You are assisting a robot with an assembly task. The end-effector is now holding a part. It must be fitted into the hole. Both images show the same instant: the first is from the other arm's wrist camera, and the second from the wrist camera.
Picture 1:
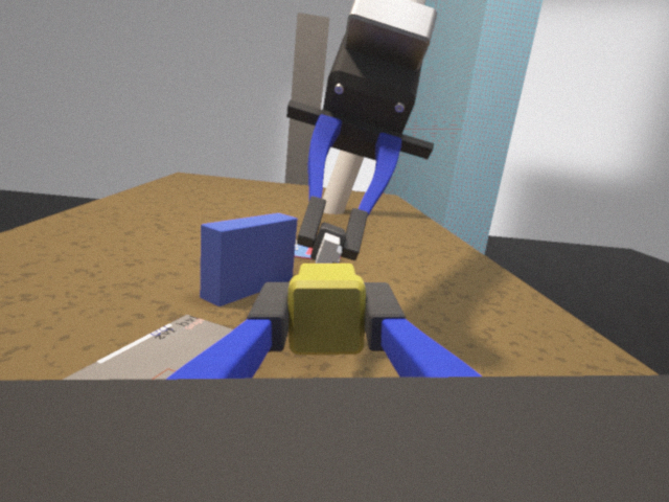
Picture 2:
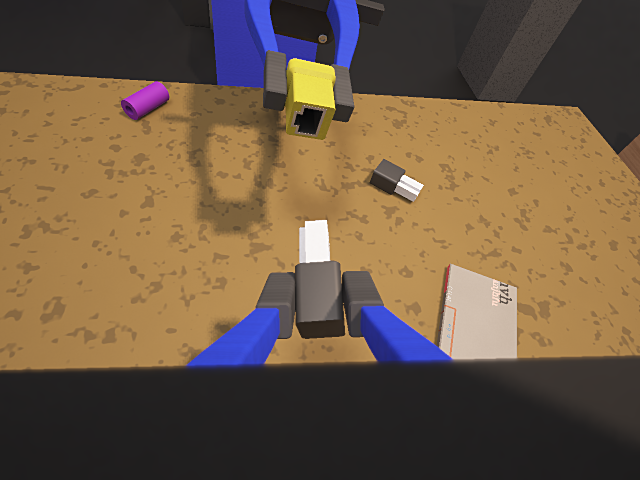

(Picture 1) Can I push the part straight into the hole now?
No. Twist the part 19.7° clockwise, as seen from its tail end. Then push it straight in.
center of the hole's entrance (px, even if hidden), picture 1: (327, 290)
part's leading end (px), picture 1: (327, 253)
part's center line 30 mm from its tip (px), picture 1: (328, 241)
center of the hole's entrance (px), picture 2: (310, 121)
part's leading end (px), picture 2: (317, 230)
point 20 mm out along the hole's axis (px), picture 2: (312, 161)
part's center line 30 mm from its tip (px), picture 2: (321, 322)
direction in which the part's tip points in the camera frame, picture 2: [-0.05, -0.87, 0.50]
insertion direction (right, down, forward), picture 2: [-0.07, -0.86, 0.50]
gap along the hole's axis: 49 mm
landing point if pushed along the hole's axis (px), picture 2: (310, 121)
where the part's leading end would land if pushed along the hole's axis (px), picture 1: (327, 289)
